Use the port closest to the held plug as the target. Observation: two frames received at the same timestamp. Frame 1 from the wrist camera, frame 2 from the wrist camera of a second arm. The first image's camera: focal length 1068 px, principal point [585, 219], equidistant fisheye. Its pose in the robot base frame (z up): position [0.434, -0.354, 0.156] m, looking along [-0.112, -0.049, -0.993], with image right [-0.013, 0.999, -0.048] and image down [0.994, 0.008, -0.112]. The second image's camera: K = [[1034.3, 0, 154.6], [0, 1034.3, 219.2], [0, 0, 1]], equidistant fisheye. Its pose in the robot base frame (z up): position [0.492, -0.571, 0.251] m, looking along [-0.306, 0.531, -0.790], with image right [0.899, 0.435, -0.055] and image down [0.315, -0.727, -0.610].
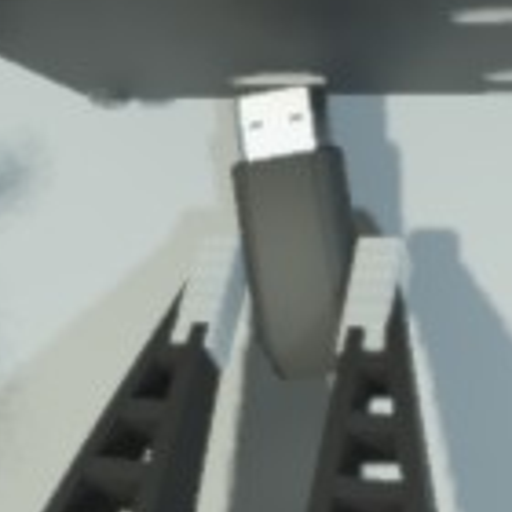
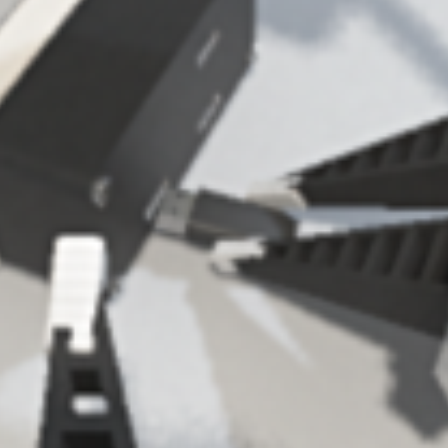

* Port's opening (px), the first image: [274, 79]
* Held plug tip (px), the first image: [277, 93]
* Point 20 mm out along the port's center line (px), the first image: [265, 220]
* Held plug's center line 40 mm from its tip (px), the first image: [320, 369]
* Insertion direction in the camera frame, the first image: [0.01, -0.99, 0.11]
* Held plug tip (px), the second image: [162, 203]
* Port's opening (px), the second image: [157, 197]
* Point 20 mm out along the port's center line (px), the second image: [220, 219]
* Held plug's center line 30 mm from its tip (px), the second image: [260, 232]
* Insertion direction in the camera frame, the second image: [-0.90, -0.31, 0.31]
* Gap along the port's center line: 1.5 mm
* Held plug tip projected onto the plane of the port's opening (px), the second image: [157, 202]
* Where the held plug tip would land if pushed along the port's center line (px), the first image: [278, 82]

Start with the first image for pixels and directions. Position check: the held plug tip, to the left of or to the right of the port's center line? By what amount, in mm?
Right, 0.6 mm

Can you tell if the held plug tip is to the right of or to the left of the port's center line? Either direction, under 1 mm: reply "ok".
ok

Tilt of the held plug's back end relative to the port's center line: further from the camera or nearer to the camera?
Further

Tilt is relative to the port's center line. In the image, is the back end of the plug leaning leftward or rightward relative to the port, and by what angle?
Rightward, 11.5°

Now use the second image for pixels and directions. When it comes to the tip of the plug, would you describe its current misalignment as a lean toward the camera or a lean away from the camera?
Toward

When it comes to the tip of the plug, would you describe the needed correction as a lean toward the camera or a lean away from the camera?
Away
